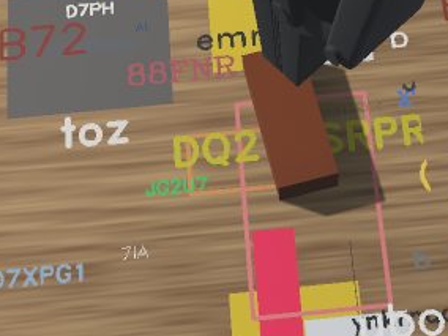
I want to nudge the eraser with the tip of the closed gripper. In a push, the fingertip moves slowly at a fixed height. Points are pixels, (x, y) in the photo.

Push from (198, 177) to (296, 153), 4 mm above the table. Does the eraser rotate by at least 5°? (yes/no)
yes
